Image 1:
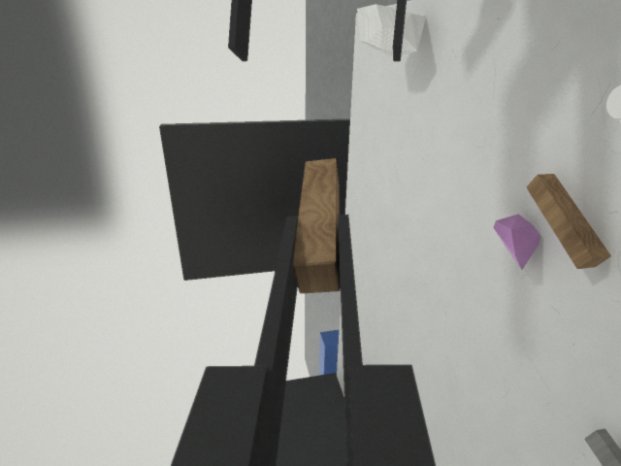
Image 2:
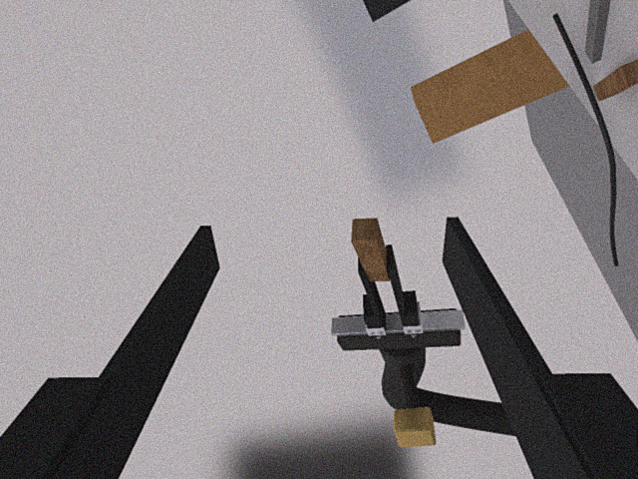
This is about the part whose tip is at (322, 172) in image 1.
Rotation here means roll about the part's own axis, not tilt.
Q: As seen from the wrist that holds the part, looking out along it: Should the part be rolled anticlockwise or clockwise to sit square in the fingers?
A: clockwise
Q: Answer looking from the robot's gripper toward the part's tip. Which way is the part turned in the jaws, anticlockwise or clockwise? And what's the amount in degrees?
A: anticlockwise, 5 degrees
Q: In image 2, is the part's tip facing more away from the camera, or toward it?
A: toward
